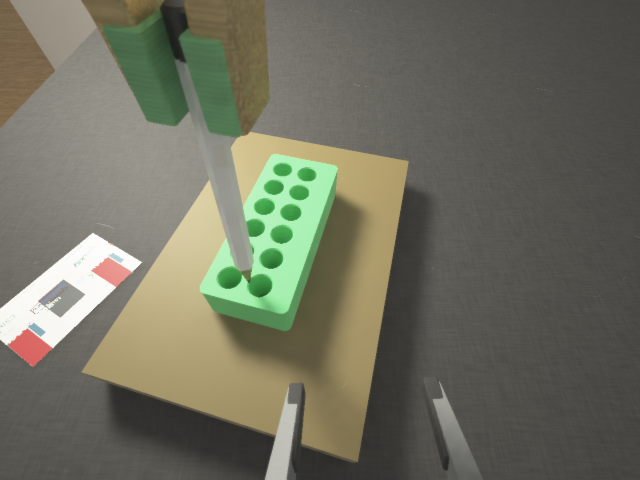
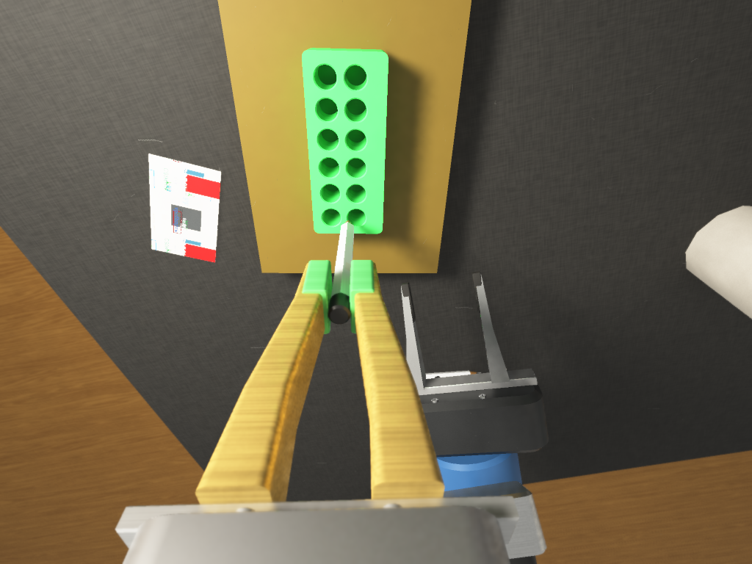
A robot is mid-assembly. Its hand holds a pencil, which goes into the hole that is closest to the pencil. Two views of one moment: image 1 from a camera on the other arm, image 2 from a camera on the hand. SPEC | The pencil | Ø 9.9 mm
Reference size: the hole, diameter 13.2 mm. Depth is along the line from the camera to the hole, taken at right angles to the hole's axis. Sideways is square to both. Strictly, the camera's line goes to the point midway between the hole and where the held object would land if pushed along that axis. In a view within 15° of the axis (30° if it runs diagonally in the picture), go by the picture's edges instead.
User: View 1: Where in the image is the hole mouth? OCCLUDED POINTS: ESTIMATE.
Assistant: (260, 285)

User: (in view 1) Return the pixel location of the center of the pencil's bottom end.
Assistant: (249, 282)

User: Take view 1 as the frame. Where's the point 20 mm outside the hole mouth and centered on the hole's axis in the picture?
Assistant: (254, 266)

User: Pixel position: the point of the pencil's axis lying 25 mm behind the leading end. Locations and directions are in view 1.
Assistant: (242, 253)

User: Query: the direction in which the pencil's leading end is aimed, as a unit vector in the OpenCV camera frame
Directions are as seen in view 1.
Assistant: [-0.03, 0.65, 0.76]

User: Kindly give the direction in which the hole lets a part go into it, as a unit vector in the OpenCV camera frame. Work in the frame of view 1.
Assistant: [-0.01, 0.58, 0.82]

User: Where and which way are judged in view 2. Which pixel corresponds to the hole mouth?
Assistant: (356, 218)

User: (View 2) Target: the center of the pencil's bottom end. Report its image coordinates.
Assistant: (348, 220)

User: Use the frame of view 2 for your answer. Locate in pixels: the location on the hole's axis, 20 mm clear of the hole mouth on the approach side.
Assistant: (356, 230)

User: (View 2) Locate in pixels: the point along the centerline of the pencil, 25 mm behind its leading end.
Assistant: (347, 233)

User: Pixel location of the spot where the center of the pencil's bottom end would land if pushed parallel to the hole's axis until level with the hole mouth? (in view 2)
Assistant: (348, 219)

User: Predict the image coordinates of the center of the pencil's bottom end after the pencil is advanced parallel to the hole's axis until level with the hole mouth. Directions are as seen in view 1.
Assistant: (249, 284)

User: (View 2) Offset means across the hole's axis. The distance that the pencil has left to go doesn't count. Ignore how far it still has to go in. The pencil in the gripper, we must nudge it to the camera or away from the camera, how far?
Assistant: To the camera, 1.2 mm.

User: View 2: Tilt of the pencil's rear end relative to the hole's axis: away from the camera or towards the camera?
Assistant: Towards

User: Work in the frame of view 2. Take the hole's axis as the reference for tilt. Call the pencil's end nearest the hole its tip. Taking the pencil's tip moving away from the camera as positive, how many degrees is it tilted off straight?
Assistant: 5°

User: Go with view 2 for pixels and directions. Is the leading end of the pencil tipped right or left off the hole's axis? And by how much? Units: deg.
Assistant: 0°
